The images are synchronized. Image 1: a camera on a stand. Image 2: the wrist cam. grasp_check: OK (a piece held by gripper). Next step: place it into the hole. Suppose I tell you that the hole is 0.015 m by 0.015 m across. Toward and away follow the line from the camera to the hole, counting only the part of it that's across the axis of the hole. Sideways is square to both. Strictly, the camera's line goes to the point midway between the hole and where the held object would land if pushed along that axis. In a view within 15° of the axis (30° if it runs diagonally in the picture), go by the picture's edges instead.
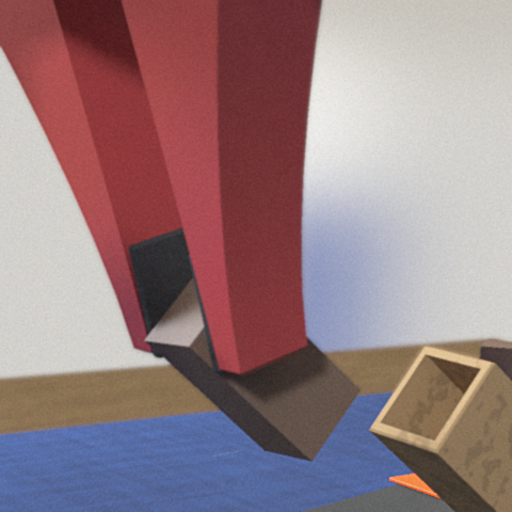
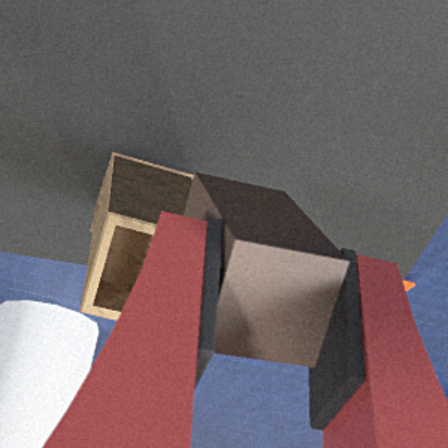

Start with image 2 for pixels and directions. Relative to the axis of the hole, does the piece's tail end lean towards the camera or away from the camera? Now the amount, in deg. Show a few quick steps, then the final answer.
Tip at (228, 226)
30 mm back along its center line: (276, 305)
If it were straight, that would be at (257, 291)
The difference has a component of 18.6 px away from the camera
At about 7.63 px/mm, that's 18.6 / 7.63 = 2.4 mm
Its tail end leans asin(2.4 / 30) = 5° that way, so its tip points towards the camera
Answer: 5° away
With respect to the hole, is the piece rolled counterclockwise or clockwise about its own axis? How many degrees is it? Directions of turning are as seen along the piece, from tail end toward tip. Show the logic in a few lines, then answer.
Across its tip, its midline runs from (183, 217) to (272, 234)
Matched to the hole, that would run from (183, 214) to (271, 236)
So it's rolled about 3° counterclockwise
Answer: 3° counterclockwise
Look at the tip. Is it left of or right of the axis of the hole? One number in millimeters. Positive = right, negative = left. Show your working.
Tip at (228, 226), hole at (146, 276)
Gap along the axis ≈ 11.4 mm
Pushed straight in, it lands at (220, 208)
Its miss has a component of 86.9 px right
Scale that way ≈ 5.84 px/mm
Offset = 86.9 / 5.84 = 14.9 mm
Answer: 14.9
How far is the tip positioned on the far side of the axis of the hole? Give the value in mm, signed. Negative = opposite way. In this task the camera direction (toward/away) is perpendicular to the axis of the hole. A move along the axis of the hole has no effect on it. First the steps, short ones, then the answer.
Image 2: tip at (228, 226), hole at (146, 276)
Image 1: tip at (312, 420), hole at (429, 396)
Let g be the gap along the axis, d the offset away from image 2's camera, and s the offset to the right in image 2
s ≈ 14.9 mm
In image 2 it looks -7.1 mm out along the axis: 0.33 g + 0.93 d - 0.16 s = -7.1
In image 1 it looks 11.1 mm out along the axis: 0.79 g + 0.46 d + 0.42 s = 11.1
Solving: g = 11.4 mm, d = -9.1 mm
Answer: -9.1
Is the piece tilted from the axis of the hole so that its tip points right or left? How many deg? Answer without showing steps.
4° left
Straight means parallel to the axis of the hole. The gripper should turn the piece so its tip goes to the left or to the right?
So the tip goes to the right.
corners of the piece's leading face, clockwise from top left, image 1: (312, 382), (361, 390), (312, 461), (264, 450)
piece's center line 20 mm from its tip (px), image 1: (235, 347)
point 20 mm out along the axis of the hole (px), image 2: (149, 320)
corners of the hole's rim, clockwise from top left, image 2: (115, 224), (200, 247), (176, 325), (92, 305)
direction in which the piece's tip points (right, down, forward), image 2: [-0.24, -0.33, 0.91]
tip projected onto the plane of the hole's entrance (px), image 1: (351, 457)
